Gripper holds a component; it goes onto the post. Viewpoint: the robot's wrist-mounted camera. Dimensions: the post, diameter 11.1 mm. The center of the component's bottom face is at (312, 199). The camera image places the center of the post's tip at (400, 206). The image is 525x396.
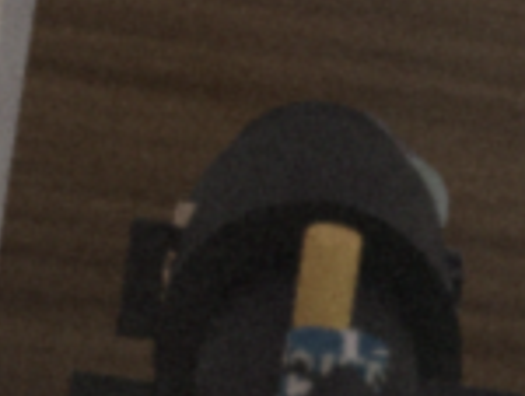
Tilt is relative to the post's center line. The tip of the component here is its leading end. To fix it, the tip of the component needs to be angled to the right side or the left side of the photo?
It needs to be angled to the left side.
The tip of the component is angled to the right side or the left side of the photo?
It is angled to the right side.
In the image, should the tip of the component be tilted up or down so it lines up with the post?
down
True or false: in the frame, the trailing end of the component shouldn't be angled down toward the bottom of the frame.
True
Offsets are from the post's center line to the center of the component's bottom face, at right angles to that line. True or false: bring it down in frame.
True
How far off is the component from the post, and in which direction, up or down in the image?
2 mm up
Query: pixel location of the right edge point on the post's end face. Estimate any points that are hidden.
(448, 204)
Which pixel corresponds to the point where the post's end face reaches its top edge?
(400, 155)
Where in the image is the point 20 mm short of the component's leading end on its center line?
(310, 262)
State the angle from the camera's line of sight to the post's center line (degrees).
14
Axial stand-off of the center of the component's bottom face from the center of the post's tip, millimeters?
Unclear from nearly end-on: probably 0 to 8 mm. A look from the side would settle it.
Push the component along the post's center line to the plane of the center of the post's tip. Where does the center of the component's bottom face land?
(308, 191)
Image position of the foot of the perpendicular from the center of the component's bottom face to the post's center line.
(406, 213)
